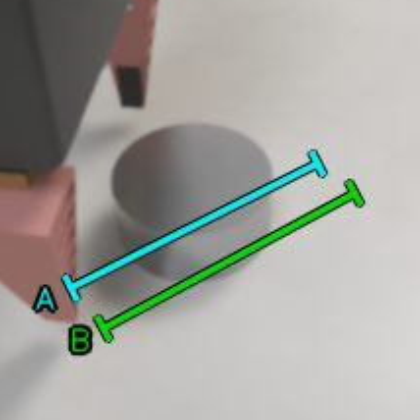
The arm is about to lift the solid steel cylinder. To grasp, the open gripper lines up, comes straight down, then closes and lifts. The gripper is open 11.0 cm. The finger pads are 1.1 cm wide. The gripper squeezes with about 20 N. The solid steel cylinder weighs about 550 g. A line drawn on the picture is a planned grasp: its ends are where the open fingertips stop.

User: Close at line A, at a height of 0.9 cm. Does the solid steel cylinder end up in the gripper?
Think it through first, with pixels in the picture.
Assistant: Open fingertips: [70, 287] and [317, 163]
Way in: clear.
The fingers overlap it by 1.7 cm from their tips.
Width at the pads: 5.8 cm
Once gripped, the pads press on it about 5° from head-on.
Weight: about 550 g
Center of mass: [193, 199], 0.8 cm horizontally from the middle of where it's gripped
The pads can hold that.
Answer: Yes
